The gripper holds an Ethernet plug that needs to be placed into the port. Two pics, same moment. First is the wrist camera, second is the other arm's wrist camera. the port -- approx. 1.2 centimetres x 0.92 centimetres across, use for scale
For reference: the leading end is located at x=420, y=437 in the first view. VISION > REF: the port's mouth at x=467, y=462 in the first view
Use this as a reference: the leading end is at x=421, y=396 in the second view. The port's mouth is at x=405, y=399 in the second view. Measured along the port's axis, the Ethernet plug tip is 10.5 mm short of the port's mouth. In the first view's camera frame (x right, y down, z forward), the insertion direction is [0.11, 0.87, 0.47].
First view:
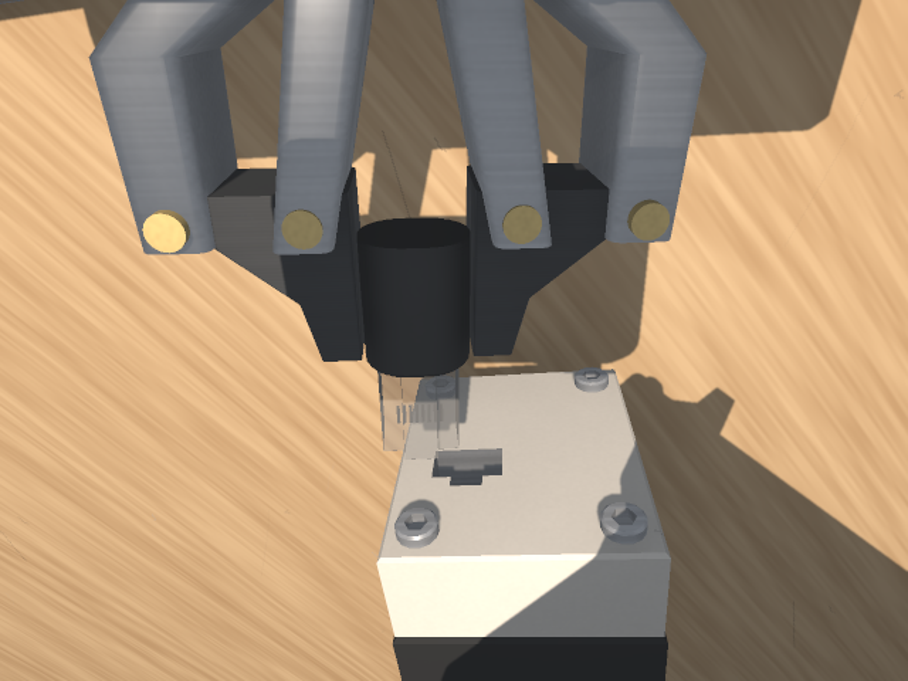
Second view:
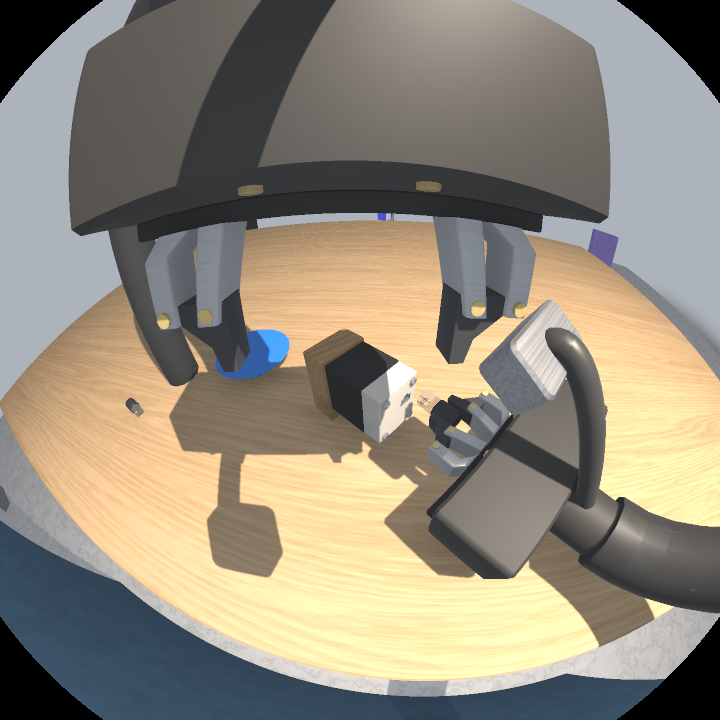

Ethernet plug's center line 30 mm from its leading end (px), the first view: x=414, y=260
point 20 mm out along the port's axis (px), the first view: x=454, y=364
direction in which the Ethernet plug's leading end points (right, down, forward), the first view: [0.00, 0.87, 0.49]
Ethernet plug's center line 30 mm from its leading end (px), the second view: x=452, y=419
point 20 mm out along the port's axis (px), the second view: x=426, y=412
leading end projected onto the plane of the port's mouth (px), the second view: x=410, y=390
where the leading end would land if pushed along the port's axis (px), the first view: x=429, y=487
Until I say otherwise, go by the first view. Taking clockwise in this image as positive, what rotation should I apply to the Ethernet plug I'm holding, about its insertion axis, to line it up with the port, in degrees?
+8°
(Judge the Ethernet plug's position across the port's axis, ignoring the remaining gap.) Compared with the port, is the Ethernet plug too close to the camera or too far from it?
Too close
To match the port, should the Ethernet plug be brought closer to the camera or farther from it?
Farther
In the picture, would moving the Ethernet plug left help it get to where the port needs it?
No
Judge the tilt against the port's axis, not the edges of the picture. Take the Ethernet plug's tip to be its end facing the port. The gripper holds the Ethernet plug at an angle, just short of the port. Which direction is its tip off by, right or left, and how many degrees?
Left, 6 degrees
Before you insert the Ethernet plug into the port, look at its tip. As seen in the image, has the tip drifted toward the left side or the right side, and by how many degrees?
The left side, 6 degrees
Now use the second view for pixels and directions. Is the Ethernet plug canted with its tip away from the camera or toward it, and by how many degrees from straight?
Tip away from the camera, 4°
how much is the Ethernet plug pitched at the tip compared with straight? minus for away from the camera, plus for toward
-4°
